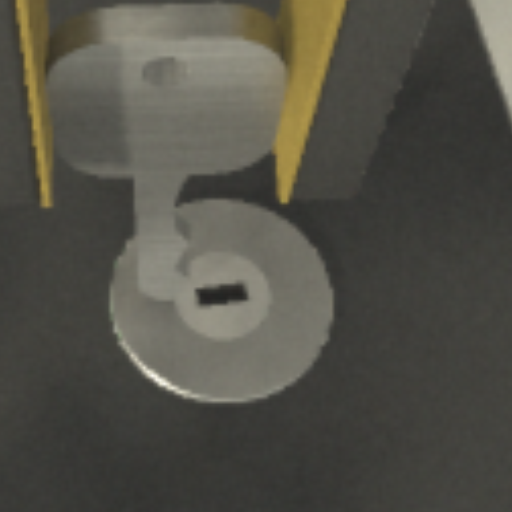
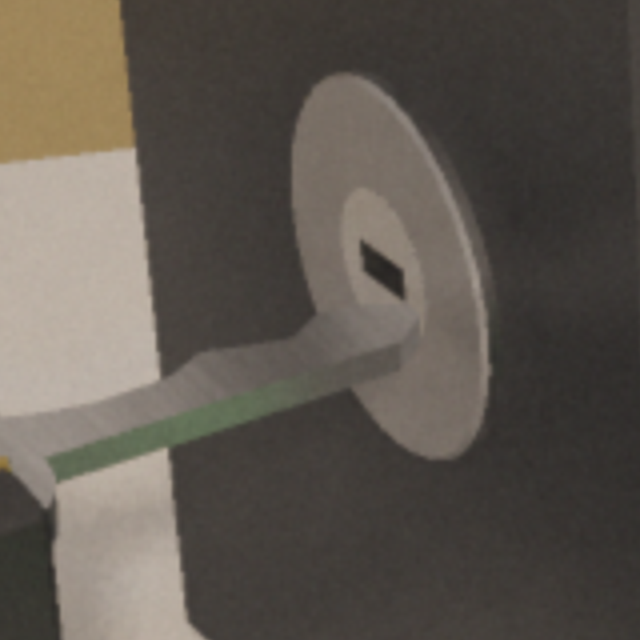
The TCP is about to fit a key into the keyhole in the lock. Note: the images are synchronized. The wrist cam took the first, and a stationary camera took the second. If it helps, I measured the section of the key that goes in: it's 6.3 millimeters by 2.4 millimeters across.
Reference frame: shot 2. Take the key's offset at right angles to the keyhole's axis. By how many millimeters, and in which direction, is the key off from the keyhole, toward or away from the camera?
6 mm toward the camera
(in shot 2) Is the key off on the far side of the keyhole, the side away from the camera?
No
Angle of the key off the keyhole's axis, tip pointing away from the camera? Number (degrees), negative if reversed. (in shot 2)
2
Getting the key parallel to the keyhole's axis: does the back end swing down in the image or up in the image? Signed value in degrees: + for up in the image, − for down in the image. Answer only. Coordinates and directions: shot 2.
1
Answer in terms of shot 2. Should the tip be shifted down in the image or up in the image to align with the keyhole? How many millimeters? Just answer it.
Up, 4 mm
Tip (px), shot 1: [164, 291]
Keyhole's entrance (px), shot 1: [221, 294]
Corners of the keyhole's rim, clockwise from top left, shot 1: [194, 288], [245, 282], [249, 301], [198, 307]
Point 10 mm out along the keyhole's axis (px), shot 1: [230, 259]
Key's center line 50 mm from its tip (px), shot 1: [165, 31]
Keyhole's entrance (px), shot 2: [383, 270]
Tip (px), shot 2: [413, 323]
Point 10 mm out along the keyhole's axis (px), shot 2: [258, 306]
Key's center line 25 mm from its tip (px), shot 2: [95, 425]
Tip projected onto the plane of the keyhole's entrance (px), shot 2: [434, 317]
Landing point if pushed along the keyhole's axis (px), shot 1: [164, 297]
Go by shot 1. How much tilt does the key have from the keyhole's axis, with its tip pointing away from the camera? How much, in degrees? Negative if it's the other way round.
1
